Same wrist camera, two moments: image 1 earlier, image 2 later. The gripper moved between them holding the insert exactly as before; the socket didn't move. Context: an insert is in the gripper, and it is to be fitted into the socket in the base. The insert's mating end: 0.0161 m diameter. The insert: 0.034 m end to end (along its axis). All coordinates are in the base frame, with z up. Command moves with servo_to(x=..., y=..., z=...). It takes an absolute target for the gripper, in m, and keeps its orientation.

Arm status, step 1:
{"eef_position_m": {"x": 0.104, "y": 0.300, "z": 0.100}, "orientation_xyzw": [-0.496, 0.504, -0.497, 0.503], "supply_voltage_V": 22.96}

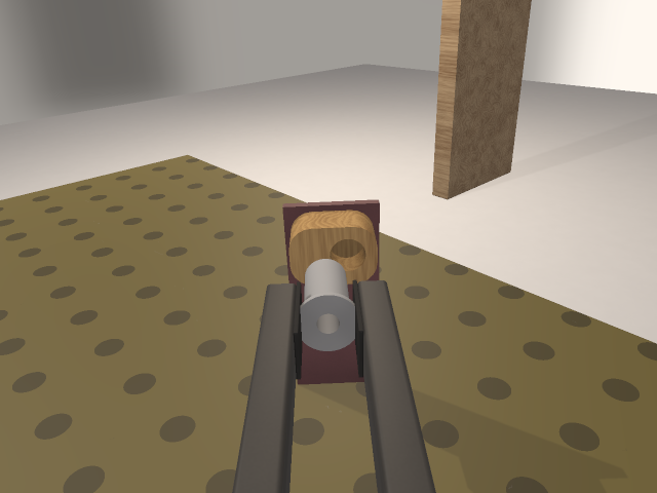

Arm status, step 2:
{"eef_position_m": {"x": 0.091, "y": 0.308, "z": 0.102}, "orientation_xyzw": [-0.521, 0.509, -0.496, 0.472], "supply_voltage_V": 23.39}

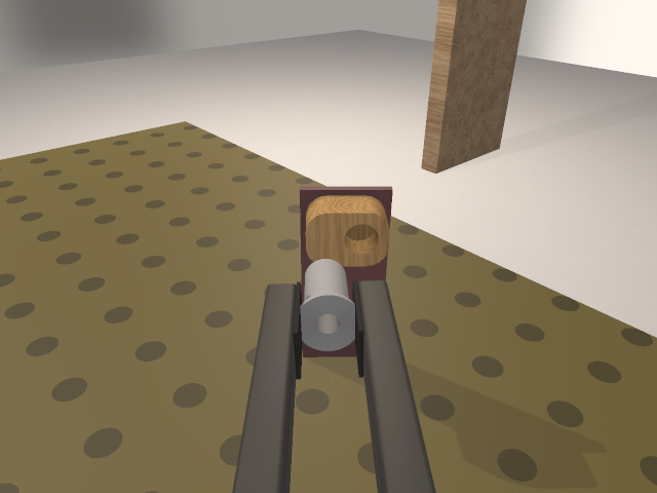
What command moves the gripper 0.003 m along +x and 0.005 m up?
servo_to(x=0.094, y=0.308, z=0.107)

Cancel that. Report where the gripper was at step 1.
{"x": 0.104, "y": 0.300, "z": 0.100}
